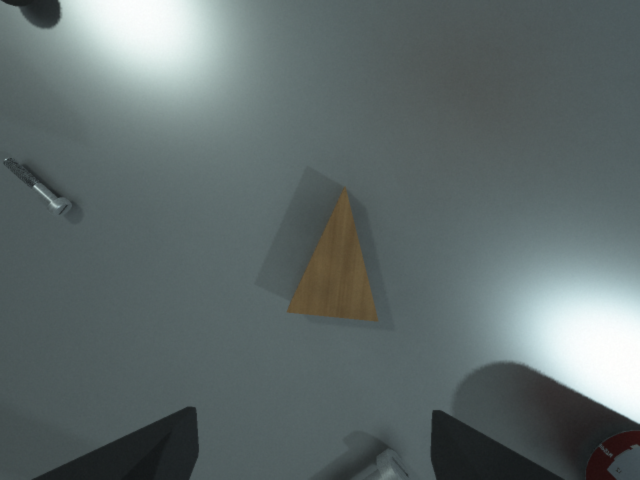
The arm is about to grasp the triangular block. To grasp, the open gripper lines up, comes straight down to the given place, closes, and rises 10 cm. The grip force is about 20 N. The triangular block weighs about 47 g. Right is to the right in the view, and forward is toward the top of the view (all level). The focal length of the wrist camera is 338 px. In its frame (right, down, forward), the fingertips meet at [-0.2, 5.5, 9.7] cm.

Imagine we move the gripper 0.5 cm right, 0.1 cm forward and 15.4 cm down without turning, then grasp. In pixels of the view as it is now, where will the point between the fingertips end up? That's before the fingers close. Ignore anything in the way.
[332, 284]

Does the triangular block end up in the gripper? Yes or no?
Yes
